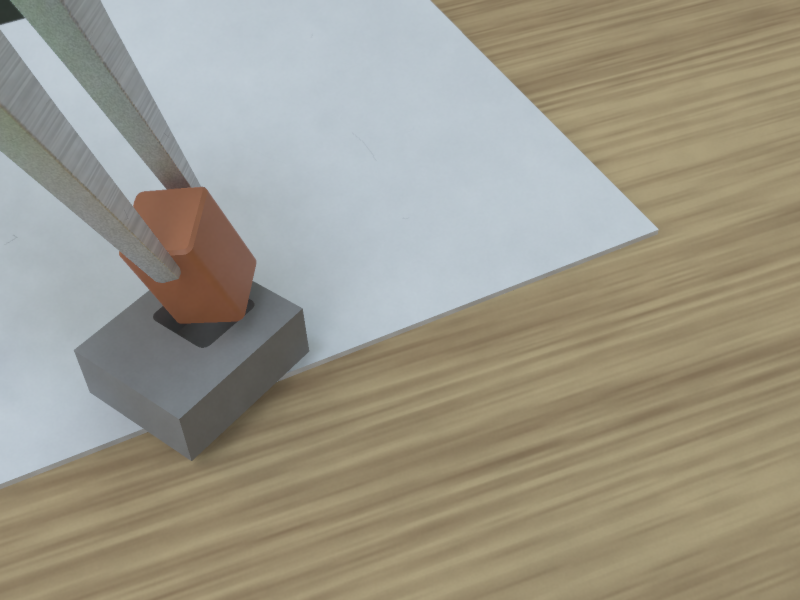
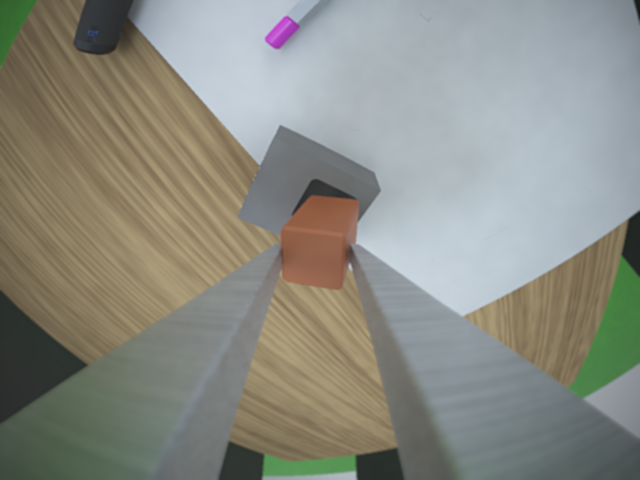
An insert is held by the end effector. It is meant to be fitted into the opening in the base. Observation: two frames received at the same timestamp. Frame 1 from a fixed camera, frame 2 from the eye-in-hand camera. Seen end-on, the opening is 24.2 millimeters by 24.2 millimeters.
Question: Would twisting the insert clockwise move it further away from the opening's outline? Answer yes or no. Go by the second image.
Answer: No
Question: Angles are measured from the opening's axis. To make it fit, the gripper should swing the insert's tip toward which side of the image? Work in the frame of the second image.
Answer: Left
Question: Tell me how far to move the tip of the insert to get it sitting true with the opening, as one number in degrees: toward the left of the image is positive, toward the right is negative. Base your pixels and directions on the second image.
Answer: 12.8°
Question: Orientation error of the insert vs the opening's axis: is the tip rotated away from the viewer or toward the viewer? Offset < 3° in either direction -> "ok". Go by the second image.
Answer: Away
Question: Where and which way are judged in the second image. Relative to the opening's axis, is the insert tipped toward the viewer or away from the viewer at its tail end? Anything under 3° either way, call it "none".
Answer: Toward
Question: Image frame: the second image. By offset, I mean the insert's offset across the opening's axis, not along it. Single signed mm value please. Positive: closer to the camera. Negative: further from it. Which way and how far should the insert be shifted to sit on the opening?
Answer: 4.3
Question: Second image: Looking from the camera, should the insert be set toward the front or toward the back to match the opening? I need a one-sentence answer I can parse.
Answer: It should be set toward the front.
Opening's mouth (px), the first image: x=203, y=310
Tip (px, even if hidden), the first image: x=217, y=291
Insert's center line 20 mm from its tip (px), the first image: x=190, y=256
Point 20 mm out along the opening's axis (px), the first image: x=192, y=264
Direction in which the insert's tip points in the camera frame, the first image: [0.28, 0.52, 0.81]
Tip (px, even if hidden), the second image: x=333, y=220
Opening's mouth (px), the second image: x=323, y=208
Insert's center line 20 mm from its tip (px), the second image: x=323, y=238
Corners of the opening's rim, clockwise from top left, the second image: x=313, y=176, x=359, y=199, x=333, y=235, x=289, y=216
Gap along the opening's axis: 4.6 mm
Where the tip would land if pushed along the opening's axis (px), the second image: x=332, y=215
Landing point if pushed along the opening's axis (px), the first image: x=220, y=301
